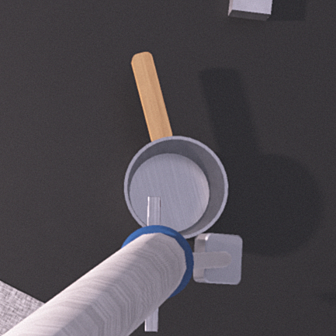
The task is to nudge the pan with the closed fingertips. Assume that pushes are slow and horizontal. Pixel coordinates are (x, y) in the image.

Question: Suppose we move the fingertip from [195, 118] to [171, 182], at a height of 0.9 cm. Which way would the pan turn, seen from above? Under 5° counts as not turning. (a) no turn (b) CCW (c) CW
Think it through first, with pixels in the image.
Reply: In the image, it goes mostly down.
The center of mass is at [170, 185].
The push's line passes through the center of mass.
Pushing down, through the center of mass, slides it with almost no turn.
Answer: a
